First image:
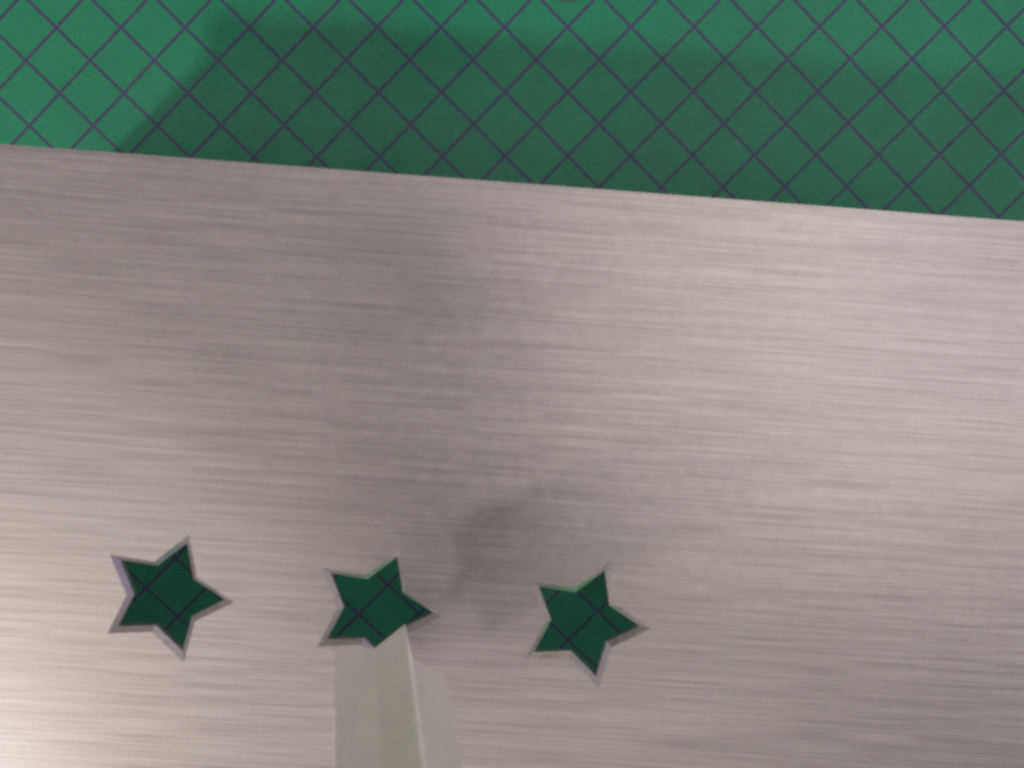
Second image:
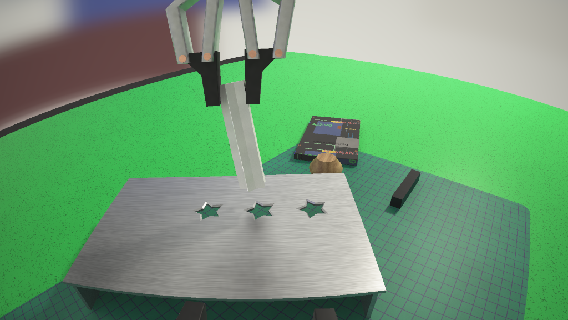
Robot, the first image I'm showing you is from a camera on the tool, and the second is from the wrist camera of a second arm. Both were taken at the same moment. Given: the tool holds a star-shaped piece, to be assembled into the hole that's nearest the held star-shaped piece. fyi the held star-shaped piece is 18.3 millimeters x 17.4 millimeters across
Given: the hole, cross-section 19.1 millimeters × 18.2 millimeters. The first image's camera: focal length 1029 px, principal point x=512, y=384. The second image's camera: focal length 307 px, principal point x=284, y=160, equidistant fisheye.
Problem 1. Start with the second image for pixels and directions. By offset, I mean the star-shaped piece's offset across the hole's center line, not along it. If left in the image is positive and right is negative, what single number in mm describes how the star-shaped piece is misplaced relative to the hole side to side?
+3 mm

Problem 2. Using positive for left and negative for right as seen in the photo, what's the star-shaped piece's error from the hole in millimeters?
+3 mm

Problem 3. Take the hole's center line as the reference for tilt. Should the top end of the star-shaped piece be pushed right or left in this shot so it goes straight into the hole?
Right.

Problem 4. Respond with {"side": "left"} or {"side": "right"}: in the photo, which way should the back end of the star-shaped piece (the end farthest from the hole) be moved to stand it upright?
{"side": "right"}

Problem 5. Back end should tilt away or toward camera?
toward

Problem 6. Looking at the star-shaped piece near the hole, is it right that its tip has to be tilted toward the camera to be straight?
No

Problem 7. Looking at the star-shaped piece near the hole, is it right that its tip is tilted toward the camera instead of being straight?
Yes

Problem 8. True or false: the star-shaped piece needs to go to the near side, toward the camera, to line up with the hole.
True

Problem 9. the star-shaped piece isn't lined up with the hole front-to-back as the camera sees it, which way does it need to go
forward, toward the camera

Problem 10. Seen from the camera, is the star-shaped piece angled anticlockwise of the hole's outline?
Yes

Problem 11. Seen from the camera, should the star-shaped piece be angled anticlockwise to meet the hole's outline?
No

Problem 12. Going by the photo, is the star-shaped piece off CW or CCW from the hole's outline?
It's off 2° CCW.
